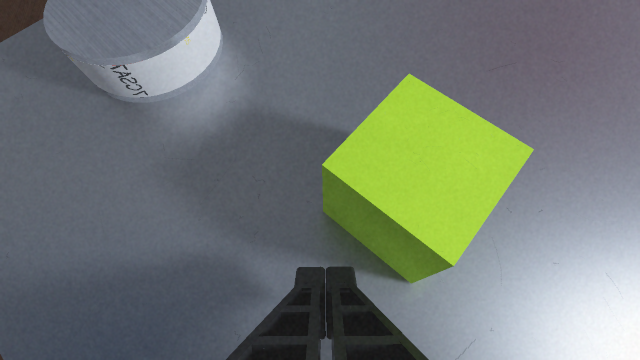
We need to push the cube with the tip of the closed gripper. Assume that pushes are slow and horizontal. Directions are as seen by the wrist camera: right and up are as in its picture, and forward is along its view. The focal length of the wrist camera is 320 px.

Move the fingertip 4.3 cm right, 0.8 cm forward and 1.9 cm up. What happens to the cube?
It slides, and turns counterclockwise by about 35° (seen from above).
